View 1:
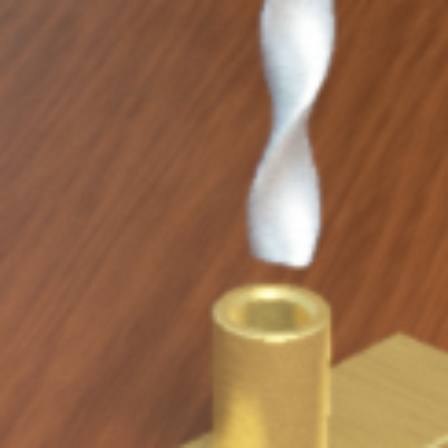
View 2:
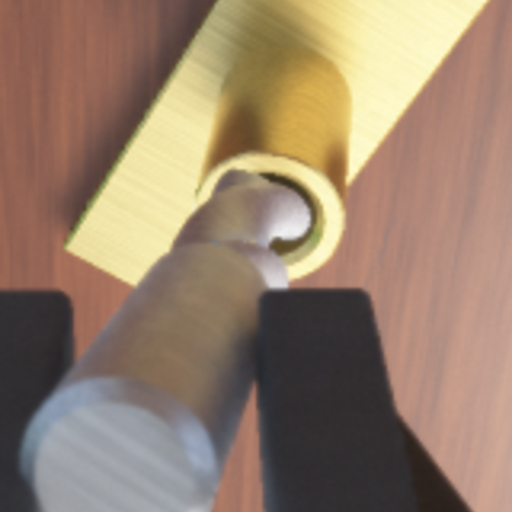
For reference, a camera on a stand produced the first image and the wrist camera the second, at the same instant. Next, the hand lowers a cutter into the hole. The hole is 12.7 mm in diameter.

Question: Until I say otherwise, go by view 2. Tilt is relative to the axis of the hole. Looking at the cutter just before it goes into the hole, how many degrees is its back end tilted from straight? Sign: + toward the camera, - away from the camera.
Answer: +20.1°
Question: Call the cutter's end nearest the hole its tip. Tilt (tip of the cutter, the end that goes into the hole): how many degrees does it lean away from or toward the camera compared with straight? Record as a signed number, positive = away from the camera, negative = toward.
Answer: 20.1°
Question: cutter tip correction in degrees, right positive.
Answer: -3.7
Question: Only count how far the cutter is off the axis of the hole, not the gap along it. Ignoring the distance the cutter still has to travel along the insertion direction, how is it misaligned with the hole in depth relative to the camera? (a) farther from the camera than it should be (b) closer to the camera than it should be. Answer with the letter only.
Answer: b
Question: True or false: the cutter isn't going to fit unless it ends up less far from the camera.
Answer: False
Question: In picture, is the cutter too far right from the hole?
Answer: No
